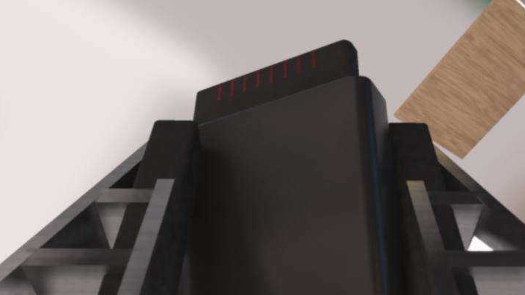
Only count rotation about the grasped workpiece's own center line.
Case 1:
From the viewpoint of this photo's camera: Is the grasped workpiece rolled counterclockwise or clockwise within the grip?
Counterclockwise
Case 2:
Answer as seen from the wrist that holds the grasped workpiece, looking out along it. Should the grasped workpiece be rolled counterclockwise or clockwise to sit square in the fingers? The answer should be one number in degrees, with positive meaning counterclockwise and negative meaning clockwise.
-30.1
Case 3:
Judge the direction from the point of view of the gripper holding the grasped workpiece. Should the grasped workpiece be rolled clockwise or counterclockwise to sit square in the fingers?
Clockwise
